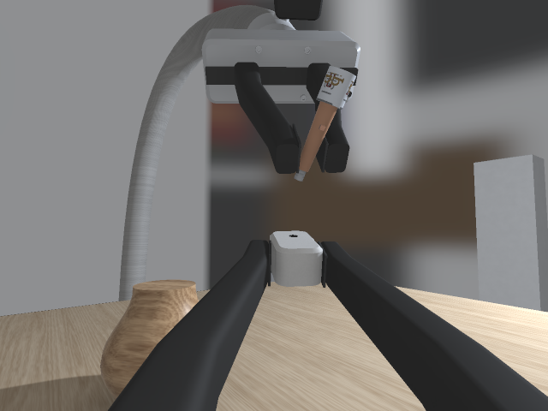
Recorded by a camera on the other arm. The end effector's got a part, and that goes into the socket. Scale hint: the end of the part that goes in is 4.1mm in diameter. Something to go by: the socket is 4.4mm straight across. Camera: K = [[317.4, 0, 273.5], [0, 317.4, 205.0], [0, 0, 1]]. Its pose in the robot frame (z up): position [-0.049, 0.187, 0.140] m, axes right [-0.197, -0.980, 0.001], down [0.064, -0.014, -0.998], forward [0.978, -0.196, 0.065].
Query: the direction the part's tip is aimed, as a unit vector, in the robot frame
[0.42, 0.28, -0.86]
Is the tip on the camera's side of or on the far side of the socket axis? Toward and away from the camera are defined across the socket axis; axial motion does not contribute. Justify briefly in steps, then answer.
Tip at (298, 179), socket at (293, 236)
Gap along the axis ≈ 27.1 mm
Pushed straight in, it lands at (295, 237)
Its miss has a component of 1.7 px towards the camera
Scale that way ≈ 0.58 px/mm
Offset = 1.7 / 0.58 = 2.9 mm
Answer: camera's side
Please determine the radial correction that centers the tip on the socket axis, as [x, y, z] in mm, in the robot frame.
[3.0, 0.3, 0.7]
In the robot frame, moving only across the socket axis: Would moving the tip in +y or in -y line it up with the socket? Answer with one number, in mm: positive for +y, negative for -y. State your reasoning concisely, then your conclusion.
Move right ≈ -1.1 mm, along [-0.26, -0.96, -0.04]
Move away from the camera ≈ 2.9 mm, along [0.93, -0.26, 0.24]
y: -1.1 × -0.96 + 2.9 × -0.26 = 0.3 mm
Answer: 0.3
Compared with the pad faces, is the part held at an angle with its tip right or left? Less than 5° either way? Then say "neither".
left
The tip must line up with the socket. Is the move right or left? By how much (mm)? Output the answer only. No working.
1.1 mm left
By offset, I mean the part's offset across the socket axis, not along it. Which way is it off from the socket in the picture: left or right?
Right
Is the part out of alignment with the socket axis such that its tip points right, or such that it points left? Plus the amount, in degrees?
20° left
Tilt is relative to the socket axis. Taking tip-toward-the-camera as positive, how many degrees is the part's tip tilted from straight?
-7 degrees
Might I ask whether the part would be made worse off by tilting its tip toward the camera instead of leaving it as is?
No
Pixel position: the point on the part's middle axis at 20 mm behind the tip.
(315, 137)
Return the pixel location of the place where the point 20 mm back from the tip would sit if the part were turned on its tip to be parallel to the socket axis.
(299, 133)
